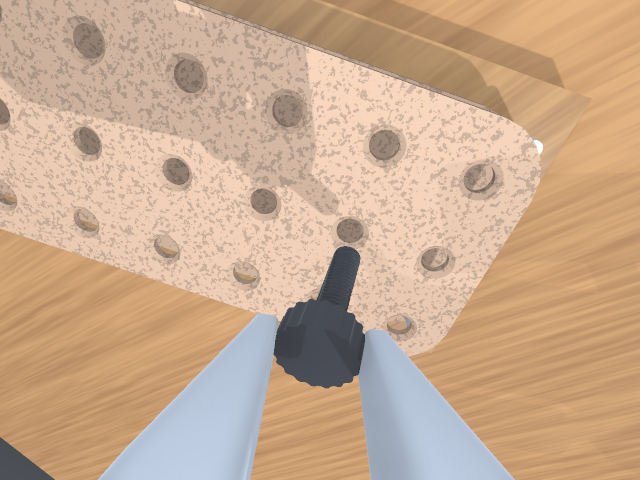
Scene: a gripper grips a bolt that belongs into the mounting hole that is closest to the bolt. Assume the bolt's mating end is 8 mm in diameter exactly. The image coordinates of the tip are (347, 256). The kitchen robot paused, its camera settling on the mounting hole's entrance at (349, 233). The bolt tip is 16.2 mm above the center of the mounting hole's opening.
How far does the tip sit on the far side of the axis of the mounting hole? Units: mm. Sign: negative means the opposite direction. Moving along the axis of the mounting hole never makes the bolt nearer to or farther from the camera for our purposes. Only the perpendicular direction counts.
-0.3
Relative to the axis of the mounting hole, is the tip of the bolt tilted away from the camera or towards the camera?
Towards
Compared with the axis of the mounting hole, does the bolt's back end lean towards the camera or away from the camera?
Away
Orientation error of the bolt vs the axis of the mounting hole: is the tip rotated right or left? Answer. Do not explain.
Right
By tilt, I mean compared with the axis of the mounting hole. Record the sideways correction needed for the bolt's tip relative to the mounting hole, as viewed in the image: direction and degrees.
Left, 6°
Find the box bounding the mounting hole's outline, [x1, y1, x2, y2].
[336, 220, 363, 245]
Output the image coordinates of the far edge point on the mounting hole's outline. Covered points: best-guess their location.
(348, 245)
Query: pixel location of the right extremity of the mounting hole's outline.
(363, 234)
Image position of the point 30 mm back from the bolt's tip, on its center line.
(323, 332)
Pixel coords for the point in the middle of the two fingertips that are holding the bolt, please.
(318, 343)
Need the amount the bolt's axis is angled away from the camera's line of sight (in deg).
36°
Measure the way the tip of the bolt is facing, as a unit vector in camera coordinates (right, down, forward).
[0.24, -0.53, 0.81]
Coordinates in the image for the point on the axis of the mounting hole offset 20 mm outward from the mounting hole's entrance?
(345, 264)
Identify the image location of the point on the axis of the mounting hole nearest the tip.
(346, 257)
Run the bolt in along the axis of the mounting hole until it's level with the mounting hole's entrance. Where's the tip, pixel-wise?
(350, 232)
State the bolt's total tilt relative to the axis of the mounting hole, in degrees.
9°
